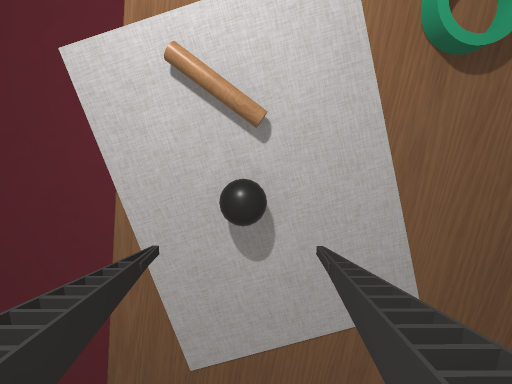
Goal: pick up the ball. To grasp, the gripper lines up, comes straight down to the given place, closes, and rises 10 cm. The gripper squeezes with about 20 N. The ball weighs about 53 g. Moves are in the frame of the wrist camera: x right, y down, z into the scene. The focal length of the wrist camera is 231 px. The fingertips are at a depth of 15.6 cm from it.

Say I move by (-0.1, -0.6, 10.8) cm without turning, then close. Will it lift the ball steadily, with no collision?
No.
